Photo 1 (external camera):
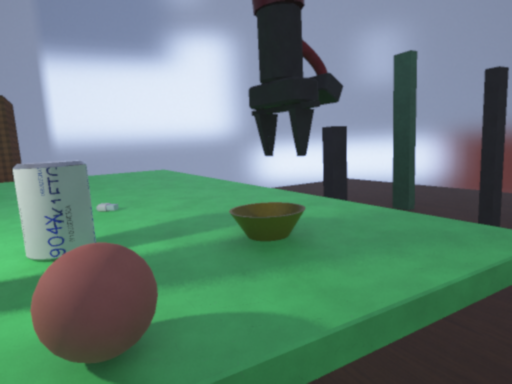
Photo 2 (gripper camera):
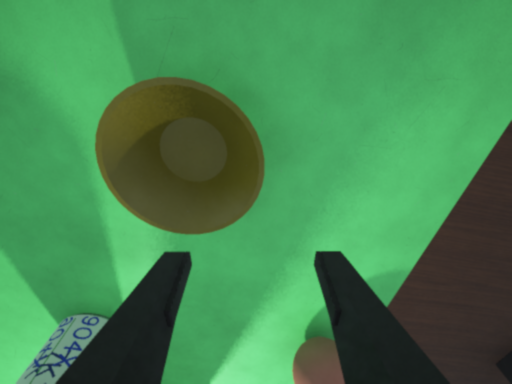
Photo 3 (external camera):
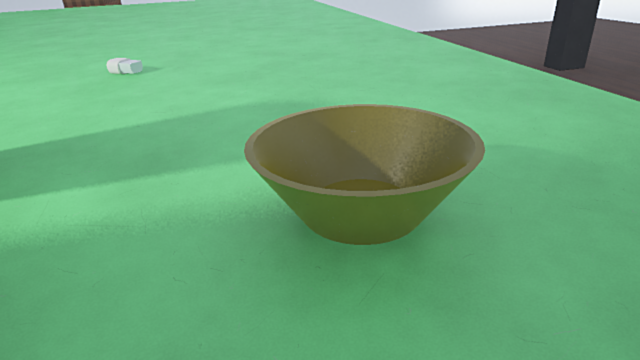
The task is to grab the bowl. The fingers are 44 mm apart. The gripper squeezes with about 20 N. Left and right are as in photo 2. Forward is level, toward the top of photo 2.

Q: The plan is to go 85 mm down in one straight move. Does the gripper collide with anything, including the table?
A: No.
